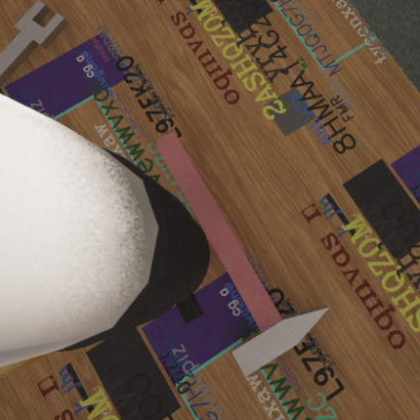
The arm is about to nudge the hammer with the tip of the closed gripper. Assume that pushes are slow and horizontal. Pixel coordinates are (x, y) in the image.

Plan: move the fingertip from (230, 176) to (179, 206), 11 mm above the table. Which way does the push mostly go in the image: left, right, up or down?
left

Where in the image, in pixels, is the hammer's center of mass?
(267, 323)

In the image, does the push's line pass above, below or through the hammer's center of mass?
Above it

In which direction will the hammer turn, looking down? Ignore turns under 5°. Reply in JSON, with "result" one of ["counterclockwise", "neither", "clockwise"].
{"result": "counterclockwise"}
